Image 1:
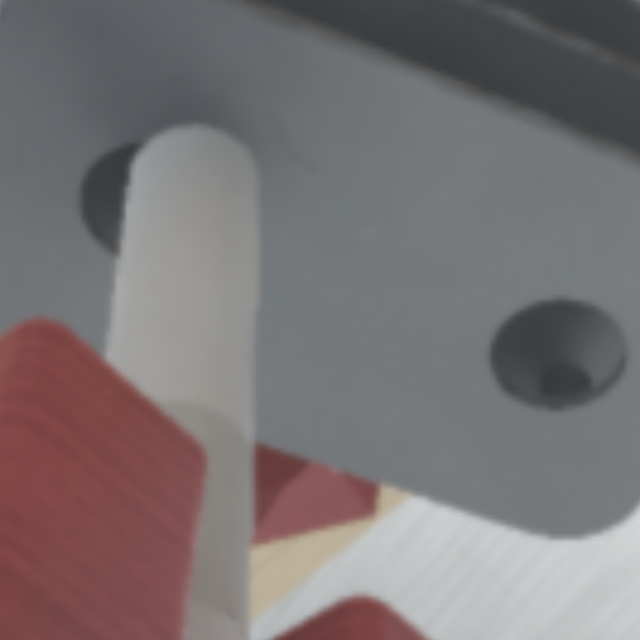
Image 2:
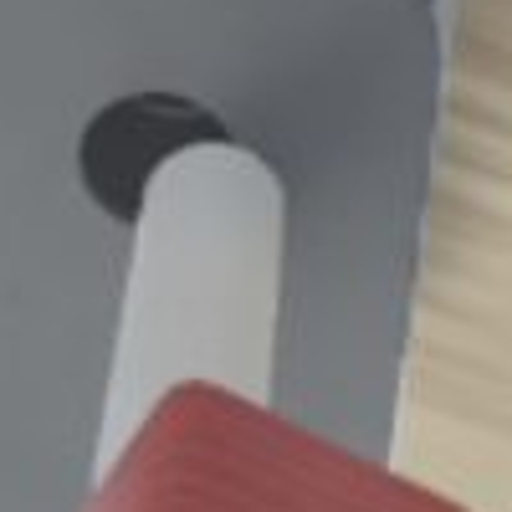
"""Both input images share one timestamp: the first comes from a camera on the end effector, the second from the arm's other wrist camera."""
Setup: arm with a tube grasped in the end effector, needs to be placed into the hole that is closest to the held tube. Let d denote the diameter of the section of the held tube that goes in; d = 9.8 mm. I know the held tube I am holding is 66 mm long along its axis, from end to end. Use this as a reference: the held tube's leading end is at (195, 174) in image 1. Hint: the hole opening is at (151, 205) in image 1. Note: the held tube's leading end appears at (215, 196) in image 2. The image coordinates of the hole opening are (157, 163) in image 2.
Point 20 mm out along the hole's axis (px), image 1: (119, 363)
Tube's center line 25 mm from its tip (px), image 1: (178, 384)
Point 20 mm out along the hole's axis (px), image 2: (126, 333)
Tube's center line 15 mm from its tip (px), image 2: (196, 331)
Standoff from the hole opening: 0 mm
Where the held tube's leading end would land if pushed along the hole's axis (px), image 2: (216, 193)
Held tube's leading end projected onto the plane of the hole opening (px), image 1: (196, 172)

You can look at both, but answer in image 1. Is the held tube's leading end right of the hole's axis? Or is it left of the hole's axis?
Right

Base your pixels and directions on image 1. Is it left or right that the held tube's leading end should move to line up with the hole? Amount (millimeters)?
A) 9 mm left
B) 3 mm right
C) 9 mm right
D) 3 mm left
D

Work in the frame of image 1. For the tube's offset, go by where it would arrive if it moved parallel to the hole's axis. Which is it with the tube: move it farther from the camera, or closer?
Move it farther from the camera, 4 mm.

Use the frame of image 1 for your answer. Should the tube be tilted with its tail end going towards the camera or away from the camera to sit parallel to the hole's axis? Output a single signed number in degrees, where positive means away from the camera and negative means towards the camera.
-1

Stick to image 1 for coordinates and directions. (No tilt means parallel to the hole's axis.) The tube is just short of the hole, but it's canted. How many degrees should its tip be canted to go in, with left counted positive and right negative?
-3°

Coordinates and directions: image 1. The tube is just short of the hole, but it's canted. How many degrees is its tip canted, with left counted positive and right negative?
+3°
